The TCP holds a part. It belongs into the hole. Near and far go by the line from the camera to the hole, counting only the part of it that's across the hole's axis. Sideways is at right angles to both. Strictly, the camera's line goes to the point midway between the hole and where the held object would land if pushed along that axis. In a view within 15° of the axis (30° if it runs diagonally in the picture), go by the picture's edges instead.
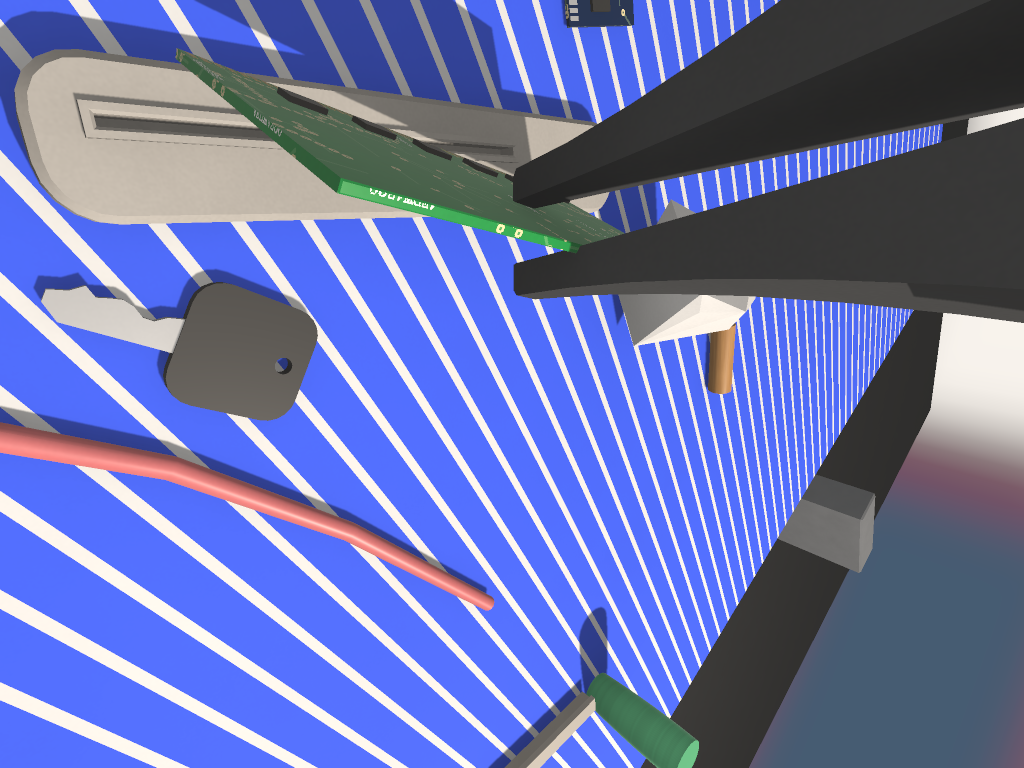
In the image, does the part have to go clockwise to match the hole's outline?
No.

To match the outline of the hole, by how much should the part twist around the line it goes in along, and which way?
Anticlockwise, 13°.

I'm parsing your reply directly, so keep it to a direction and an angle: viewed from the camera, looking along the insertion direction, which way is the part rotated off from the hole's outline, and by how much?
clockwise 13°

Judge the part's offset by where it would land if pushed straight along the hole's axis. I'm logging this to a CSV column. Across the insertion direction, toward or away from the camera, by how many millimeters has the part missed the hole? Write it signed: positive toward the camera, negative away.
-10.0

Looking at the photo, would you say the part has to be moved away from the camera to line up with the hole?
No

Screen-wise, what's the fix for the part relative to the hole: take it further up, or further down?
Take it further up on the screen.

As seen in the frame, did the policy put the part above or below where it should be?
Below

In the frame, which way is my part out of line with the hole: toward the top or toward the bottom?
bottom

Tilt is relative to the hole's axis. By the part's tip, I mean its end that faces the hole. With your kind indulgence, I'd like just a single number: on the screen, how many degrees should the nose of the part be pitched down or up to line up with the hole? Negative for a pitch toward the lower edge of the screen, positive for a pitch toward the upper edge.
-22°
